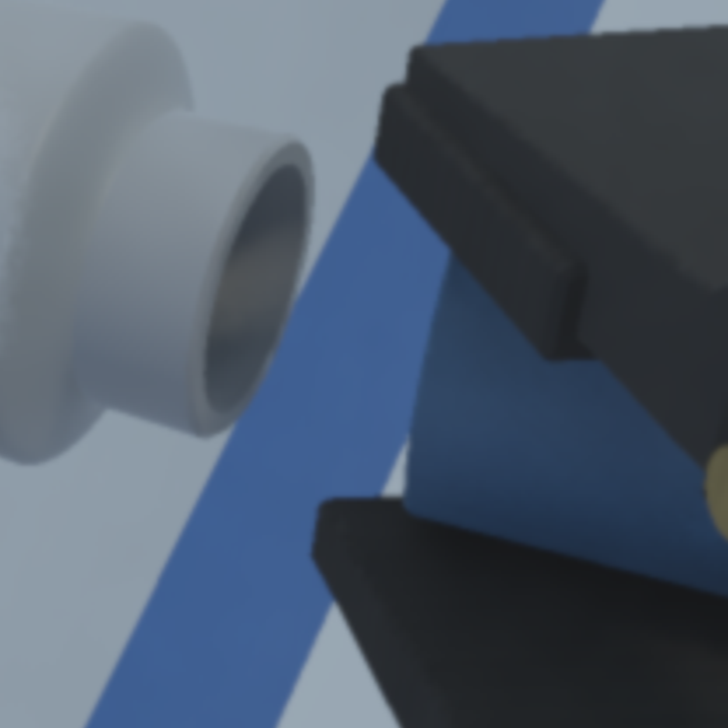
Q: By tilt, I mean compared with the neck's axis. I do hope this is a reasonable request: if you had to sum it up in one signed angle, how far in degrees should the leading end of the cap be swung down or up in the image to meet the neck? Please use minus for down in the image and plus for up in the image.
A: +3°
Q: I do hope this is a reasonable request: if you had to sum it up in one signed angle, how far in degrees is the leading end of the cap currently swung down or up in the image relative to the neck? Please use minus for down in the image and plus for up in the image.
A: -3°
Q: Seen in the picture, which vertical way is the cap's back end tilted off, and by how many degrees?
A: Up, 3°
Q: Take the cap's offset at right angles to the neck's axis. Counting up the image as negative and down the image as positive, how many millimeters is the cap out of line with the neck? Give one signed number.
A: -1.2 mm
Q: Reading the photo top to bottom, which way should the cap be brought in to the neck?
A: Toward the bottom
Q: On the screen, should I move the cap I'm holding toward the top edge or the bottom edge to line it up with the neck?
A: bottom
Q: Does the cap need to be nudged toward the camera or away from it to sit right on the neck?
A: Toward it
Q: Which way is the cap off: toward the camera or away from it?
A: Away from the camera, 2.5 mm.
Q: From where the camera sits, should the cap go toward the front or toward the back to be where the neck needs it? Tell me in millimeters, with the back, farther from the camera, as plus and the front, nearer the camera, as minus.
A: -2.5 mm
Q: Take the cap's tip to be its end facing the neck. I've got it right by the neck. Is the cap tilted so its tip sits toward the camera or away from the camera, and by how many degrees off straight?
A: Tip toward the camera, 5°
